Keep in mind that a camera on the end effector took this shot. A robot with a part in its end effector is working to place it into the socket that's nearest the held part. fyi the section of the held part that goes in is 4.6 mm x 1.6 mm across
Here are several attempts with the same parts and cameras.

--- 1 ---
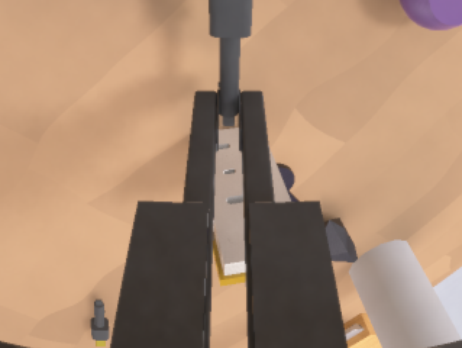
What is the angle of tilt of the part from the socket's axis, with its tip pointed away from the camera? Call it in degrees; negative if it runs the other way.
0
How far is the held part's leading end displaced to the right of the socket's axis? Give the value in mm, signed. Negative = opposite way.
-0.7
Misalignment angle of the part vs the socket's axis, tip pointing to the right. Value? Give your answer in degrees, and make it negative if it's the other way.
0
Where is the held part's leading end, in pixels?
[228, 124]

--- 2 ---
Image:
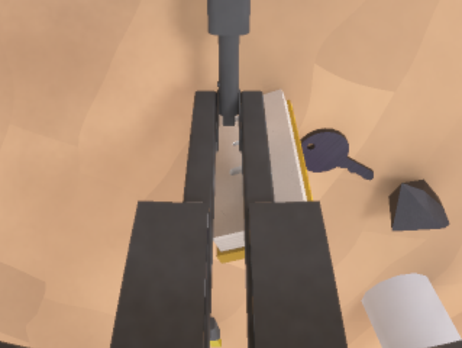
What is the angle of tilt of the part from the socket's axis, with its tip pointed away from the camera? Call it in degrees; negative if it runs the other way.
6
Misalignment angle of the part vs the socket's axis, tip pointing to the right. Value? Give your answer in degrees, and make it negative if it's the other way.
-20
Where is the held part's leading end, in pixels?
[228, 125]

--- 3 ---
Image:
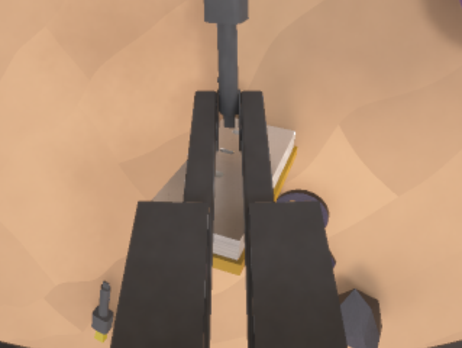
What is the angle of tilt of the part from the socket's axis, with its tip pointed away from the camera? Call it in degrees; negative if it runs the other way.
-2
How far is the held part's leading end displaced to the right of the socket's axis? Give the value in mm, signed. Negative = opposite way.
0.3
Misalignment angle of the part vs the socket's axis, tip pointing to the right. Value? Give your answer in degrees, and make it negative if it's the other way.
5
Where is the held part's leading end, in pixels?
[229, 127]

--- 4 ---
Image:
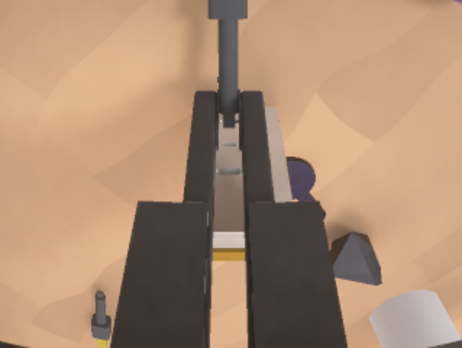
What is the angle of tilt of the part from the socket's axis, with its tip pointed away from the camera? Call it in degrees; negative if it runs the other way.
-14
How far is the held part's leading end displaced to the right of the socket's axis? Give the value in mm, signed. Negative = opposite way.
-0.1
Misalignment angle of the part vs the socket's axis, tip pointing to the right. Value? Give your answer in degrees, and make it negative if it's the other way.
0
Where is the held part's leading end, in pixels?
[229, 127]

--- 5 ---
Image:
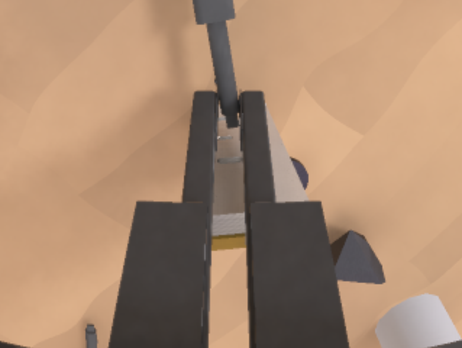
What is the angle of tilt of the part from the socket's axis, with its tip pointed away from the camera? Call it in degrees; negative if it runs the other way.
-5
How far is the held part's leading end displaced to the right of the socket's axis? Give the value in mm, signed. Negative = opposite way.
3.1
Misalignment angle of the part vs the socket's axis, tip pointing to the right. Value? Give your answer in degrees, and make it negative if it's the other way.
7
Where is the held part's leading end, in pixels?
[233, 127]

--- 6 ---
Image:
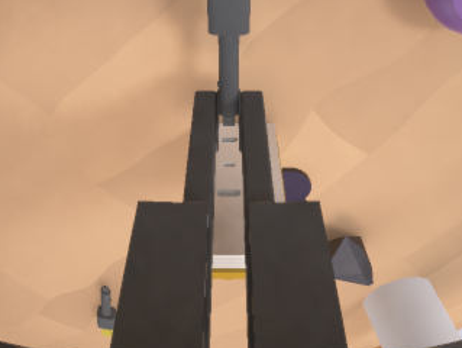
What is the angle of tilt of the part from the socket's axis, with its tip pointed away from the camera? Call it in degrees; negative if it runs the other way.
0
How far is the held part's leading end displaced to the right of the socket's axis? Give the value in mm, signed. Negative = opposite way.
0.0
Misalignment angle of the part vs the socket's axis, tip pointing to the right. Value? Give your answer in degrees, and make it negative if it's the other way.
0
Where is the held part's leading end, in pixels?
[228, 125]

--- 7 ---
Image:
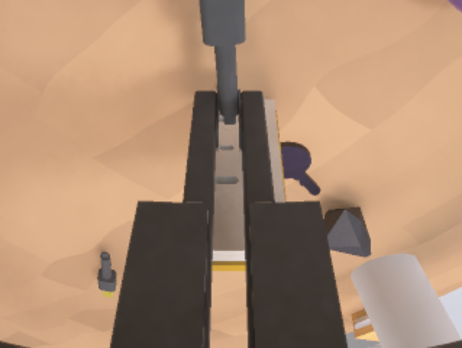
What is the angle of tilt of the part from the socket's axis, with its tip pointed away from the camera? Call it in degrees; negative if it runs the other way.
0
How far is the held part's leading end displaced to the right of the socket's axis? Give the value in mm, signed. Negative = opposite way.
1.5
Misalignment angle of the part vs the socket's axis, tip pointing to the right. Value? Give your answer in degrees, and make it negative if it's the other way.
3
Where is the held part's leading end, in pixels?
[230, 123]

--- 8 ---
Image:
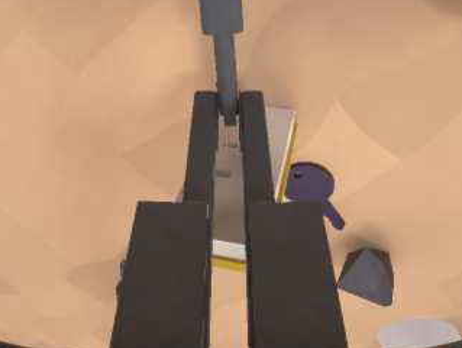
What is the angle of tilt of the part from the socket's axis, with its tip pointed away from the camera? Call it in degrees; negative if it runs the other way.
-1
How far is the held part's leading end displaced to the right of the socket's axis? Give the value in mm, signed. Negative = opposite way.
0.1
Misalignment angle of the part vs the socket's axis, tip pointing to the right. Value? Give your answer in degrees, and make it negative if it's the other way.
2
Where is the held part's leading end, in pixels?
[230, 125]
